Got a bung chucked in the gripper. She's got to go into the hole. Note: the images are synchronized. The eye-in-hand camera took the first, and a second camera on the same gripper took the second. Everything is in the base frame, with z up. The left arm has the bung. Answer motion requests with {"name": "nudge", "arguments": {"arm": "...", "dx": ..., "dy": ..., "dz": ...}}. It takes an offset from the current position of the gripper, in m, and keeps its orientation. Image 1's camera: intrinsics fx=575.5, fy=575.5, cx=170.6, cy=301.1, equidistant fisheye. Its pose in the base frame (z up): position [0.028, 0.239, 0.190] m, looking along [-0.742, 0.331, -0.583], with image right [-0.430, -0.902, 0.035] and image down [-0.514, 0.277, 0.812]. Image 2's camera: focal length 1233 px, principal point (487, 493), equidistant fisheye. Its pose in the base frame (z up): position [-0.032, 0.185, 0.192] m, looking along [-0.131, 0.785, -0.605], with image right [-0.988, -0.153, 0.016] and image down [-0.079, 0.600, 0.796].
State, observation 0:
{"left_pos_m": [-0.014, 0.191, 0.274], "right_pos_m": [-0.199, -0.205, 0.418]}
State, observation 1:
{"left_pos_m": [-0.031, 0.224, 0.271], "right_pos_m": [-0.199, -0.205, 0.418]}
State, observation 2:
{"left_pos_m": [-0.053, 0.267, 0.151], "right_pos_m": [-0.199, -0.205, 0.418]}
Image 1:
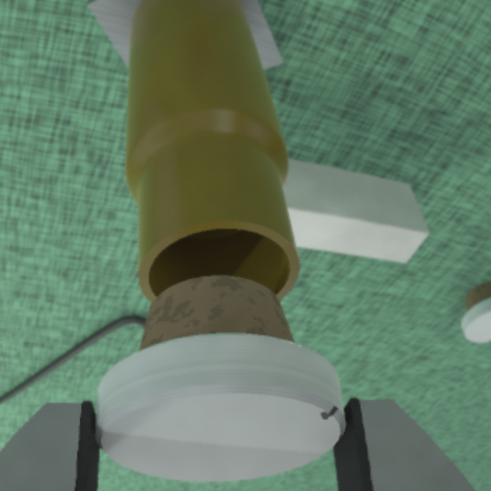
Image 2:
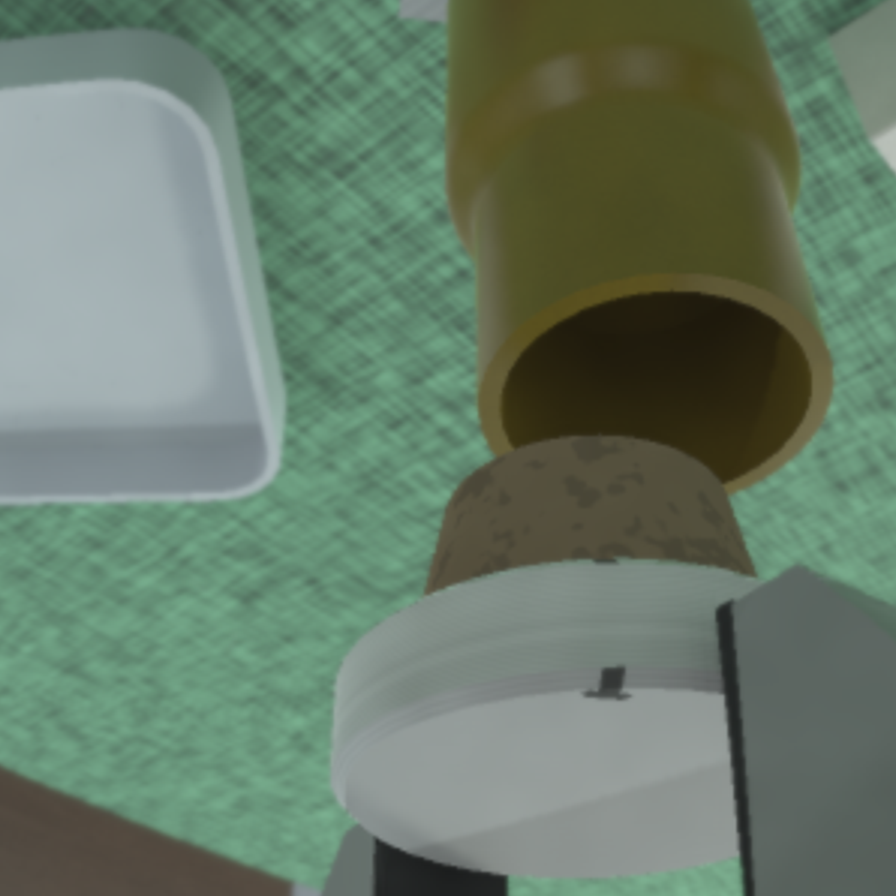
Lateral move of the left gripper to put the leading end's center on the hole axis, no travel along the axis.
{"name": "nudge", "arguments": {"arm": "left", "dx": -0.008, "dy": 0.001, "dz": 0.000}}
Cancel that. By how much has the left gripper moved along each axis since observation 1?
[-0.022, 0.043, -0.120]
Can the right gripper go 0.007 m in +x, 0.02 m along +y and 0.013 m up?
{"name": "nudge", "arguments": {"arm": "right", "dx": 0.007, "dy": 0.020, "dz": 0.013}}
